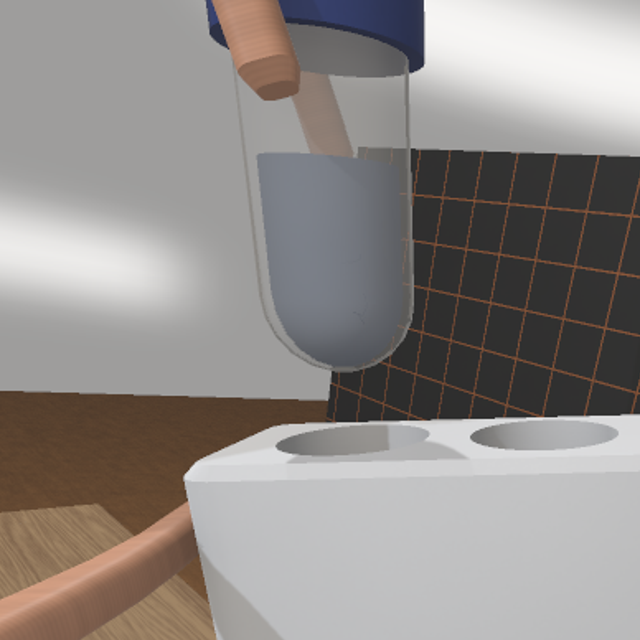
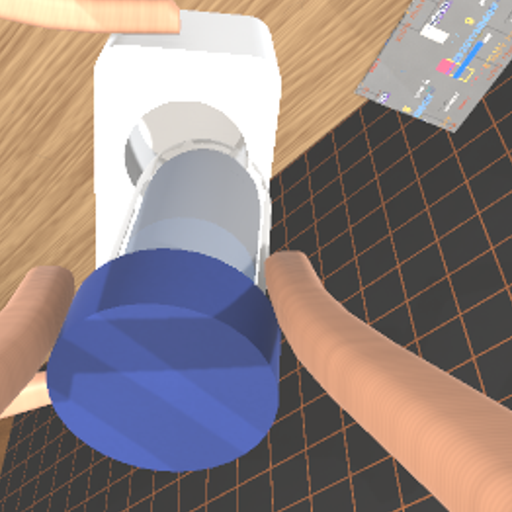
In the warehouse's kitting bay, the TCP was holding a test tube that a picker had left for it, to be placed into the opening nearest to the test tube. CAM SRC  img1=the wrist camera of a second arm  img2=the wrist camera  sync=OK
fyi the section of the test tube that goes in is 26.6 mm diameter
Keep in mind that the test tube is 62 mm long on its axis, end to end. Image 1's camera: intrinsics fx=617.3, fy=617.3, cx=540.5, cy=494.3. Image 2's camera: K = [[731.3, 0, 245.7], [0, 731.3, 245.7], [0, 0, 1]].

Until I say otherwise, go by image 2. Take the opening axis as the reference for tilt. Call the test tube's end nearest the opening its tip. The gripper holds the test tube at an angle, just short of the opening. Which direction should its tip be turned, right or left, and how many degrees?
Left, 5 degrees

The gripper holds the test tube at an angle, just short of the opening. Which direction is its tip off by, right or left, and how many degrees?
Right, 5 degrees

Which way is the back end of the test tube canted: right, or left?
It's canted left.

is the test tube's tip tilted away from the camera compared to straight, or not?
no

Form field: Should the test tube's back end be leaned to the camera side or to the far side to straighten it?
The back end should be leaned 5° to the camera side.

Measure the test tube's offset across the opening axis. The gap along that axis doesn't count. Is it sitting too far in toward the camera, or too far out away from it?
Too far in toward the camera

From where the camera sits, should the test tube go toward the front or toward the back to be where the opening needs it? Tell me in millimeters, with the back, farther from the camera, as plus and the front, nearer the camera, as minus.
+2 mm

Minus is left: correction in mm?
-5 mm
